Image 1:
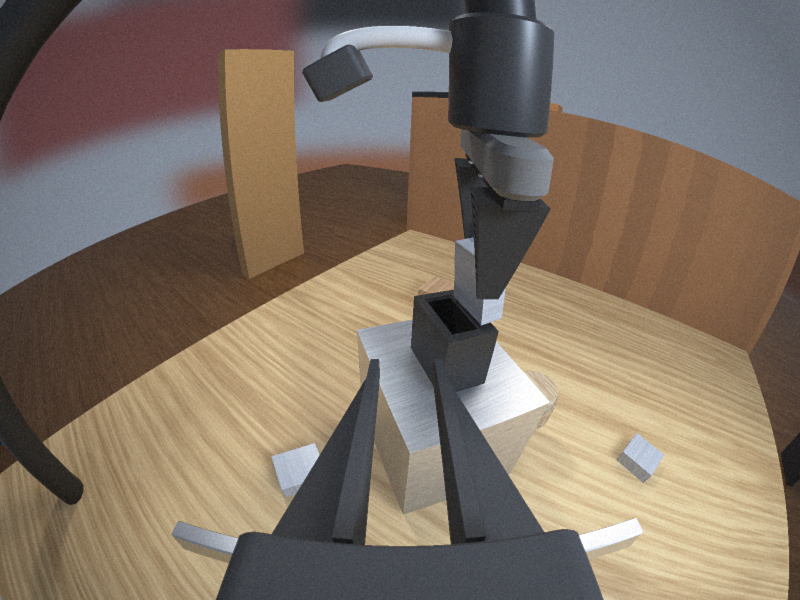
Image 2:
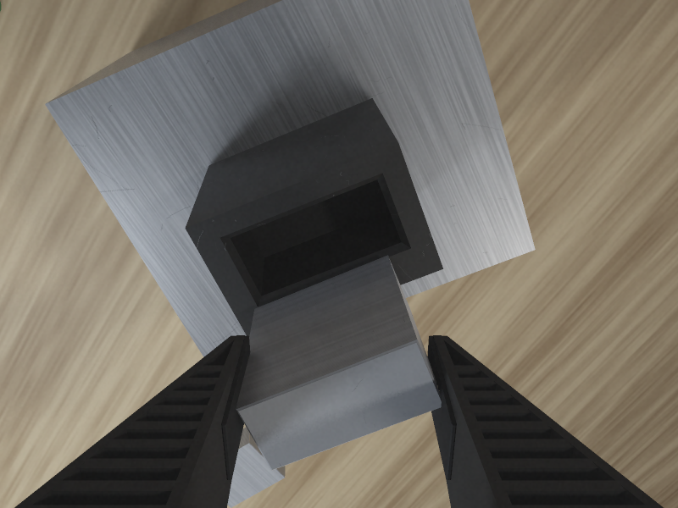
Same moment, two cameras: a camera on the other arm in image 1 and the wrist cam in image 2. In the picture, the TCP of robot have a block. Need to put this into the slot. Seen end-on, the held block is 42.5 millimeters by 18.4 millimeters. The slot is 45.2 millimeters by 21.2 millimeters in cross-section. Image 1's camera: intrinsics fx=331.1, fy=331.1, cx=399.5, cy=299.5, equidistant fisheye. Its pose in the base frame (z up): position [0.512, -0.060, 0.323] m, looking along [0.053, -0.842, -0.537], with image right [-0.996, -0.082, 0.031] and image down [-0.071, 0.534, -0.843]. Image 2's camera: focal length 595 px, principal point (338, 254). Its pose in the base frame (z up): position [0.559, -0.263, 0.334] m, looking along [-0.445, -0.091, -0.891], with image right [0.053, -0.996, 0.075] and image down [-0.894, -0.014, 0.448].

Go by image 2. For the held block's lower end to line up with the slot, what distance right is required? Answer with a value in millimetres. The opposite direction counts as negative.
-2.3
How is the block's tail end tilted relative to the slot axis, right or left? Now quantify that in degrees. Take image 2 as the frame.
Left, 1°
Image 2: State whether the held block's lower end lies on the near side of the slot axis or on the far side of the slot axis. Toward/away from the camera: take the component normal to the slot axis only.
Far side
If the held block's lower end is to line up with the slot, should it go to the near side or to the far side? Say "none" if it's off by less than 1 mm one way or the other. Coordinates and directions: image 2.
Near side
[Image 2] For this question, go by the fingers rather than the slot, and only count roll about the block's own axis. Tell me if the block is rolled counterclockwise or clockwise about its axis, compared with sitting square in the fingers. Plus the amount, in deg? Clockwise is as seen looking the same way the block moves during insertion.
Counterclockwise, 23°
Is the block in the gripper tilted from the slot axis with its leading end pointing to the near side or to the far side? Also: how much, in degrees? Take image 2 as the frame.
Far side, 6°
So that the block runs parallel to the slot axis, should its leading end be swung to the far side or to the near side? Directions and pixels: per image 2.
Near side
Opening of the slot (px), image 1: (451, 312)
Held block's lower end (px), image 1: (476, 307)
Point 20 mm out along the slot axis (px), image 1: (454, 290)
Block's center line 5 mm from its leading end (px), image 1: (477, 302)
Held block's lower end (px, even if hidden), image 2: (332, 307)
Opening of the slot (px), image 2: (317, 243)
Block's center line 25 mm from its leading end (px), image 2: (336, 350)
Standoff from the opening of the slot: 3.2 mm
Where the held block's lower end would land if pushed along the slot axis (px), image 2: (331, 302)
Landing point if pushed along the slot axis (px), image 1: (476, 310)
